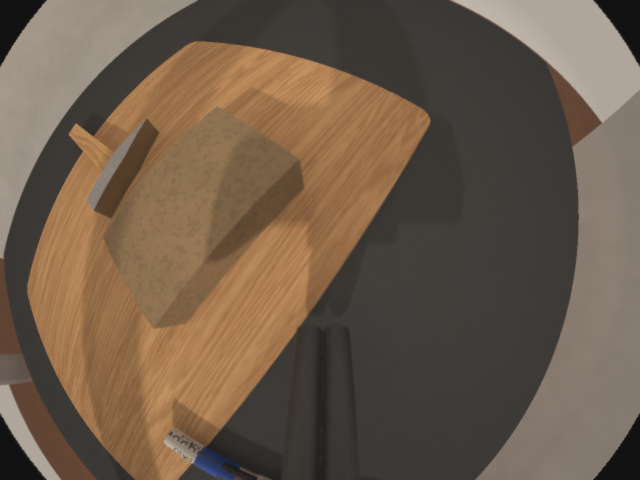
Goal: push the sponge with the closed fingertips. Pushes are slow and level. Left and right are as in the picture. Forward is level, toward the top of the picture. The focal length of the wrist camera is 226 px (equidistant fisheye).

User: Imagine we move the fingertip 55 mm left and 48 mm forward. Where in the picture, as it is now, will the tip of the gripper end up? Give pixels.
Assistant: [211, 232]

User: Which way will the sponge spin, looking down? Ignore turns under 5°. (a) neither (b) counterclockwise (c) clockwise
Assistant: a
